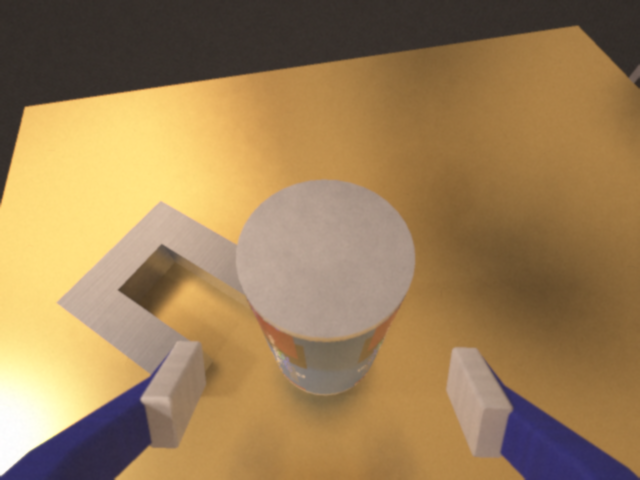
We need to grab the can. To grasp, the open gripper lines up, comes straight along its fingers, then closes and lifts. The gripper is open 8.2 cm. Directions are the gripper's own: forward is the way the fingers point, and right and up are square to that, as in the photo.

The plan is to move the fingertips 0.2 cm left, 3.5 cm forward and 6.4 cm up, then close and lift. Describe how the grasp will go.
The fingers miss it, and close on air.
